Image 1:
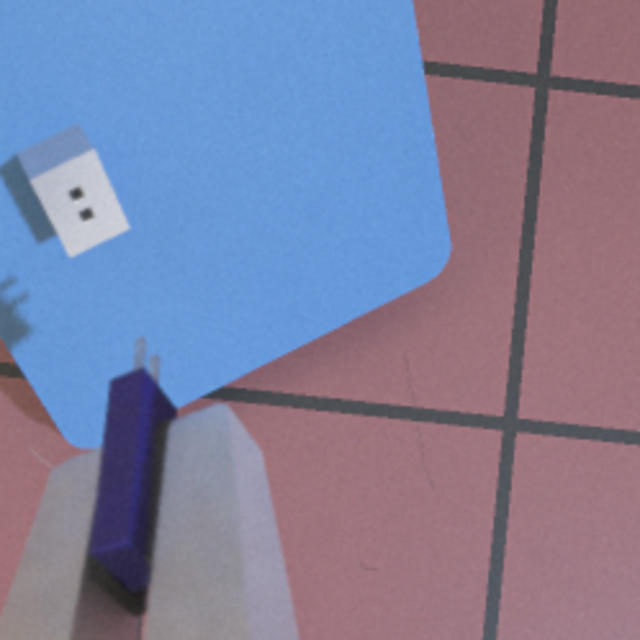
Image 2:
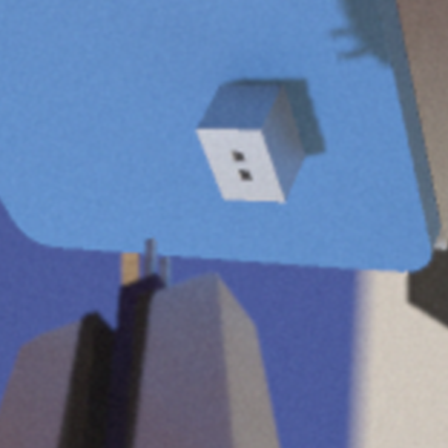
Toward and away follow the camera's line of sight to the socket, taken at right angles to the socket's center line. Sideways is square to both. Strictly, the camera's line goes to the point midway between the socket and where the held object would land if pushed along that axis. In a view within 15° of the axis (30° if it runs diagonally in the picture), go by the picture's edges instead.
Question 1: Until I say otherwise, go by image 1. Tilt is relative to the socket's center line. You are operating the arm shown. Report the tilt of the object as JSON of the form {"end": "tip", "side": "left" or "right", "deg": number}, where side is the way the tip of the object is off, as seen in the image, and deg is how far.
{"end": "tip", "side": "right", "deg": 22}

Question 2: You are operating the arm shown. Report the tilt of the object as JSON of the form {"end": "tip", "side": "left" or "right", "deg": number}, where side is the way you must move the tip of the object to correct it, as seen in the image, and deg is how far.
{"end": "tip", "side": "left", "deg": 22}

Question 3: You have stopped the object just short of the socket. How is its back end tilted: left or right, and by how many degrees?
Left, 22°

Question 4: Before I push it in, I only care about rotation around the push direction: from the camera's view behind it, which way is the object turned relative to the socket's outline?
Counterclockwise

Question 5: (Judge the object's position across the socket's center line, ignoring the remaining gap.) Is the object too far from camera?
Yes

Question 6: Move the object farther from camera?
No

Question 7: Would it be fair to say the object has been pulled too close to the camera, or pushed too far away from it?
pushed
